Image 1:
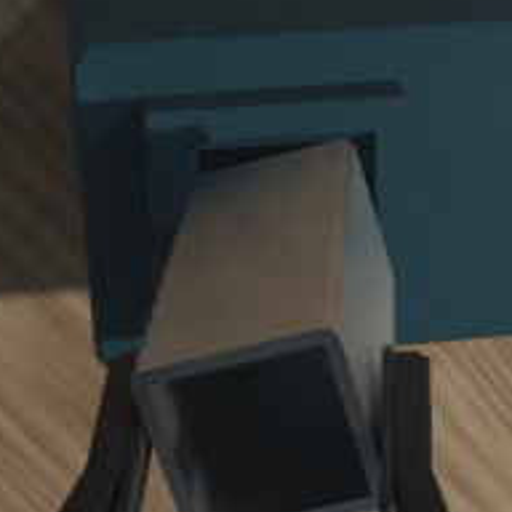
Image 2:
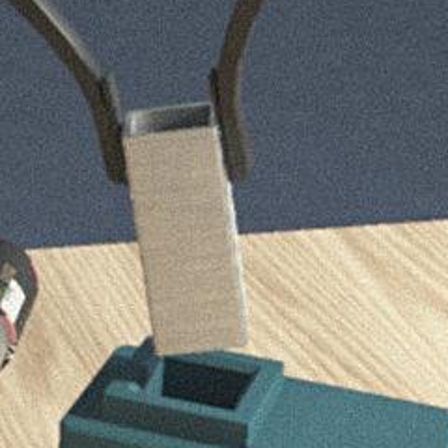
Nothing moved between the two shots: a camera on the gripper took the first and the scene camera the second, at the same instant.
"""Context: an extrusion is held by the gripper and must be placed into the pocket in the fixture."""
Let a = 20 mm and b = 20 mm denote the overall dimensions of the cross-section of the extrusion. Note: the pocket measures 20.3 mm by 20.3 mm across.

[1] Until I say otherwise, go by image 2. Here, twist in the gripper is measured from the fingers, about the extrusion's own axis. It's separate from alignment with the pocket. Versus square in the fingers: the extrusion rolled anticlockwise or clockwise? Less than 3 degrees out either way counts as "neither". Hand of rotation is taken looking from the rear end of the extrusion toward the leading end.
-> Anticlockwise

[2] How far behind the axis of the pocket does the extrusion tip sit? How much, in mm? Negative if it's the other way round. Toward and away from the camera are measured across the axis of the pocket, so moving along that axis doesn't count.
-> 3

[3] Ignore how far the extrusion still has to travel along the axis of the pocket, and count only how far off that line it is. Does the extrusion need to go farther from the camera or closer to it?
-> Closer to the camera, by 3 mm.

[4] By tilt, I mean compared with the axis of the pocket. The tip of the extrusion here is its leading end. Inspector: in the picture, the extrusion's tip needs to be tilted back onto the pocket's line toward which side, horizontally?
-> Left

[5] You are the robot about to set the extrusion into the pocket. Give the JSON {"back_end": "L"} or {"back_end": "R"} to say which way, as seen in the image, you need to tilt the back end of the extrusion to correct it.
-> {"back_end": "R"}

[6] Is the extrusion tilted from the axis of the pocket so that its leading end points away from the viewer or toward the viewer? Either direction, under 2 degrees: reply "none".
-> Toward

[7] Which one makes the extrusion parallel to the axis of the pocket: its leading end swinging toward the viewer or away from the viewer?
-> Away

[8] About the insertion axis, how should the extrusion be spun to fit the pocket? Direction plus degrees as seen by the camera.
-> CW 15°

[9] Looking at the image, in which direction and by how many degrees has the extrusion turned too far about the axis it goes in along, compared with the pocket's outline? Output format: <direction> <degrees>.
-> counterclockwise 15
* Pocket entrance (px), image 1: (283, 226)
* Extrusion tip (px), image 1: (293, 233)
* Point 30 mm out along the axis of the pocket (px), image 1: (320, 331)
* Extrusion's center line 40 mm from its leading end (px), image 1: (269, 396)
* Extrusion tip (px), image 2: (202, 333)
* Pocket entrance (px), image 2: (195, 377)
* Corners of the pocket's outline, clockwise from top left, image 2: (164, 349), (253, 367), (229, 406), (136, 387)
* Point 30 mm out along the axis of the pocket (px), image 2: (203, 249)
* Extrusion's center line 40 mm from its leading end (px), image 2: (176, 158)
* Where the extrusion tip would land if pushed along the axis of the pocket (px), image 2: (199, 371)
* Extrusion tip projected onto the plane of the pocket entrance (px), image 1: (283, 204)
